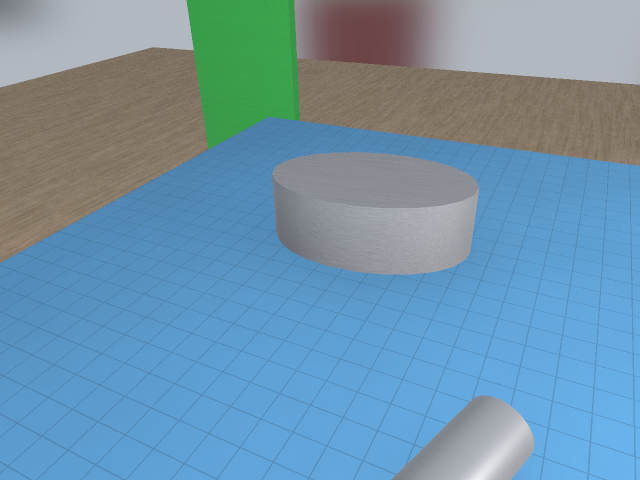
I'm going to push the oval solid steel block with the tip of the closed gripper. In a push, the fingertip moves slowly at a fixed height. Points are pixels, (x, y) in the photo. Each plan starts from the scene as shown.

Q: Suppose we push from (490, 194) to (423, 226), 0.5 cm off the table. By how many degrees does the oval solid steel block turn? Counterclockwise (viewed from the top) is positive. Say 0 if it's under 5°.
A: -14

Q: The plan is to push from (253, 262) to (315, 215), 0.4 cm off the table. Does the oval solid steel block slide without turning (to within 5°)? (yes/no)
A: no

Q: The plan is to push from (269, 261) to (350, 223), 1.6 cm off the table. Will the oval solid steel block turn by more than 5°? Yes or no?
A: No

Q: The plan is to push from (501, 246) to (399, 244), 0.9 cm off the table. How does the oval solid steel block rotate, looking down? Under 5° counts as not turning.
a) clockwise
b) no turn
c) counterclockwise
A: a

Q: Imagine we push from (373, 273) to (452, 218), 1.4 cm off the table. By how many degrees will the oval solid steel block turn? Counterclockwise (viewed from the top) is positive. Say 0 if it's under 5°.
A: 40

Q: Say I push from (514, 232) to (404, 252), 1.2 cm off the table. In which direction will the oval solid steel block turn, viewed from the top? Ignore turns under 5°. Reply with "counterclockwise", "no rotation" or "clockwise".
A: clockwise

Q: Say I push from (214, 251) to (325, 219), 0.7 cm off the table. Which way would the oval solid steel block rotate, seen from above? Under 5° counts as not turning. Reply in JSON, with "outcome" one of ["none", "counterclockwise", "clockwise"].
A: {"outcome": "clockwise"}

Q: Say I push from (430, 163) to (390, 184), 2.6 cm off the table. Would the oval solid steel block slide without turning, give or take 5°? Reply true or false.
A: true
